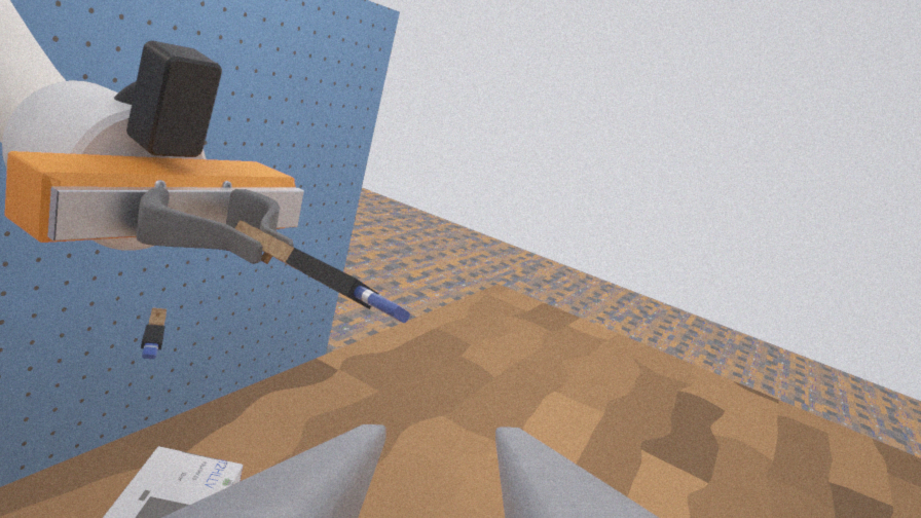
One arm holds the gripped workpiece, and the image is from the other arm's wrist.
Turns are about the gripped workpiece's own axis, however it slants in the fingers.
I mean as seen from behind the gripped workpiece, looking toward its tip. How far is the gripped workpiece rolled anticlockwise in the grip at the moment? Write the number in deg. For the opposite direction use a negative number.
+29
